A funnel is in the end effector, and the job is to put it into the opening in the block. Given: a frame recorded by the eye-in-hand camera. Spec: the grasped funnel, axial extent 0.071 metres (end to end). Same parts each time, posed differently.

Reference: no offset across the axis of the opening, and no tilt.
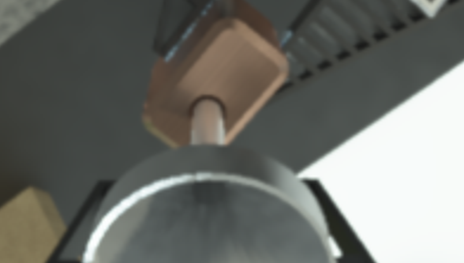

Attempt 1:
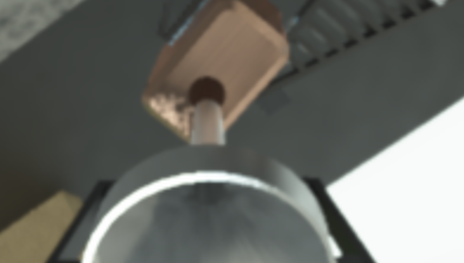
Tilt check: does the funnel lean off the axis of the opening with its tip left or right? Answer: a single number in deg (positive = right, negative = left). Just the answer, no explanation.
-3
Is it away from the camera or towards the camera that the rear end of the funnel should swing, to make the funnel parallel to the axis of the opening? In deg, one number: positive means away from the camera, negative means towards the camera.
0
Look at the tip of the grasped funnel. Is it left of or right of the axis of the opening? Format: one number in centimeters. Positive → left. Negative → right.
-0.07
